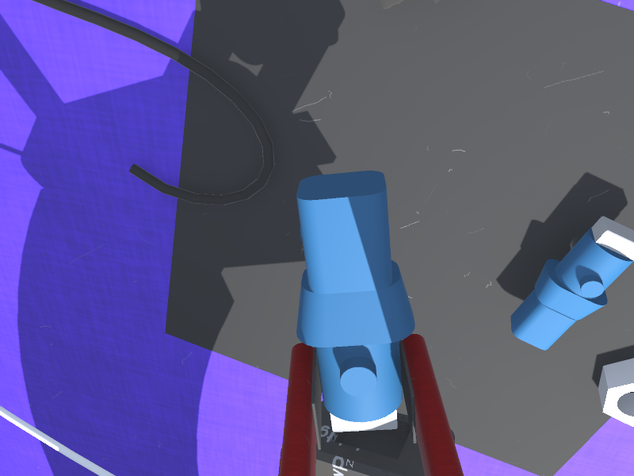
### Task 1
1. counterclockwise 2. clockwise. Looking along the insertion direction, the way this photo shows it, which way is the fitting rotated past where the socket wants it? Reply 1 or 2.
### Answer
1
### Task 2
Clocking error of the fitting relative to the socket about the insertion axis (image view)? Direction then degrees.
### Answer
CCW 23 deg
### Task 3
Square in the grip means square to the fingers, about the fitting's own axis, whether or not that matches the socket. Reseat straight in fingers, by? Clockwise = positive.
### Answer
-2°
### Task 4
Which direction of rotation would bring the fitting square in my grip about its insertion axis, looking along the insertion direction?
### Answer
Counterclockwise
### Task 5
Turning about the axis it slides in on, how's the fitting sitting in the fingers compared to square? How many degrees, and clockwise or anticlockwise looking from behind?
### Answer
2 degrees clockwise
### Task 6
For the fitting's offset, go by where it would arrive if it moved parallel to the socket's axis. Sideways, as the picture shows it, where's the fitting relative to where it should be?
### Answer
Too far left
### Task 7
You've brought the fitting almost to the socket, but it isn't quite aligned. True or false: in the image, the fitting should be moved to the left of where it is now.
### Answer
False
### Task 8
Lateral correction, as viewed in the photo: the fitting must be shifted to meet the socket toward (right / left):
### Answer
Right
